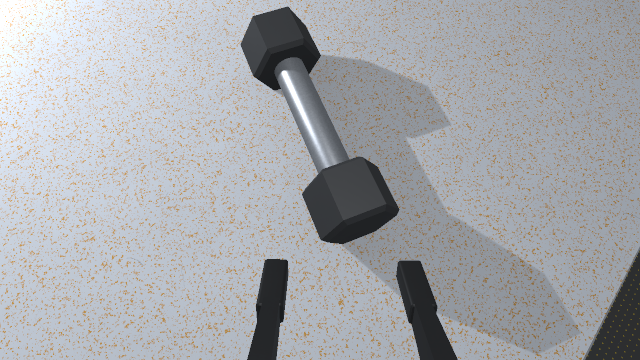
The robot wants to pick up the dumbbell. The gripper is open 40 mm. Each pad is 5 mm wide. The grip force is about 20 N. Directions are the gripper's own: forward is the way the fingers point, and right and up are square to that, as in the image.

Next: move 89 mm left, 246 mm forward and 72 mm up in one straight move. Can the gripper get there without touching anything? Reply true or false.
false
